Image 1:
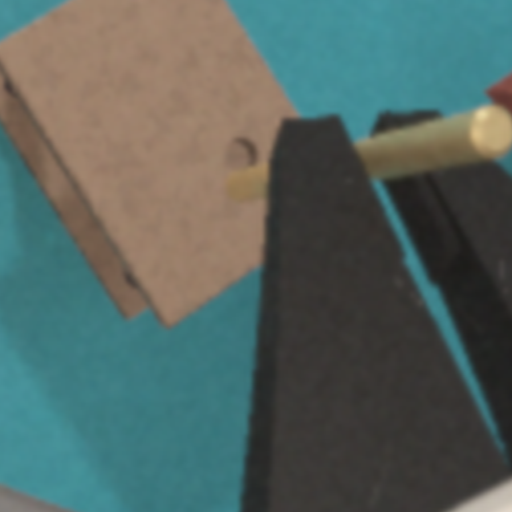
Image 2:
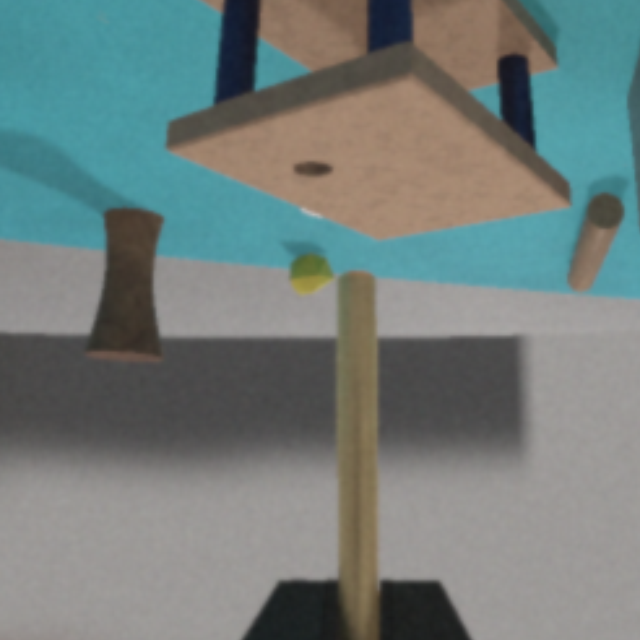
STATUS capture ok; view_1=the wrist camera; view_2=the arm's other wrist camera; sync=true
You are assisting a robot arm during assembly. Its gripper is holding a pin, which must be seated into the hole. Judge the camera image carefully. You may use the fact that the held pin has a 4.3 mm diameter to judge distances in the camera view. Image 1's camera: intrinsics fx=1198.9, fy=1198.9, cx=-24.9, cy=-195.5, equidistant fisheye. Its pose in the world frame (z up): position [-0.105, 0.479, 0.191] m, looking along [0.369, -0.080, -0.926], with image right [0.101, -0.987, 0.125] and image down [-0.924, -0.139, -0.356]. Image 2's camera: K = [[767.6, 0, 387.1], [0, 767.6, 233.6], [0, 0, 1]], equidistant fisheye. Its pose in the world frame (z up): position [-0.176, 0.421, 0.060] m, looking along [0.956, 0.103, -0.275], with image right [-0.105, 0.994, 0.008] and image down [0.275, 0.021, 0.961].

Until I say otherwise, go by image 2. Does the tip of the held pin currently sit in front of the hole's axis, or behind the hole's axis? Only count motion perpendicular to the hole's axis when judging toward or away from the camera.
in front
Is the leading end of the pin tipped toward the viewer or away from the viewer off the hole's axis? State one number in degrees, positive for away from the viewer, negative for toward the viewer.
-0.2
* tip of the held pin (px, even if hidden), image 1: (239, 186)
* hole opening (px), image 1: (242, 156)
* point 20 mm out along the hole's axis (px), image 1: (294, 143)
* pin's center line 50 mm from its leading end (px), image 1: (418, 149)
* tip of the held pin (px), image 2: (356, 273)
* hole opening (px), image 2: (312, 169)
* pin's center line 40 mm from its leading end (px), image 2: (359, 636)
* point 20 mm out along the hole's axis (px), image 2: (309, 331)
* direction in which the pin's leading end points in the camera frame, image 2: [-0.01, -0.96, 0.27]
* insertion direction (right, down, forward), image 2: [-0.01, -0.96, 0.28]
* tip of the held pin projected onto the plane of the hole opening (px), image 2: (357, 153)
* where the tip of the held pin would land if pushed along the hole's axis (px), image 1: (205, 191)
